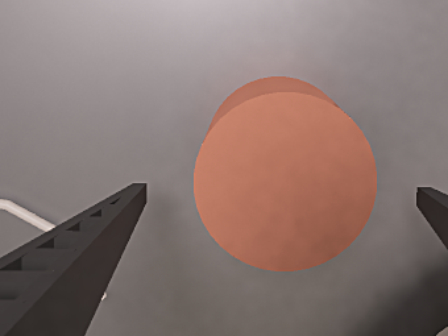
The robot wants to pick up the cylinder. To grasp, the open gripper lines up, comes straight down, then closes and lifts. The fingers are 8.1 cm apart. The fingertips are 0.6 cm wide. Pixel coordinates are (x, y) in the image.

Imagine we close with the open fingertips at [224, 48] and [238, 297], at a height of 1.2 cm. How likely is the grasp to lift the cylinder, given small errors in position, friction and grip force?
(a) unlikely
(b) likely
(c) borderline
c
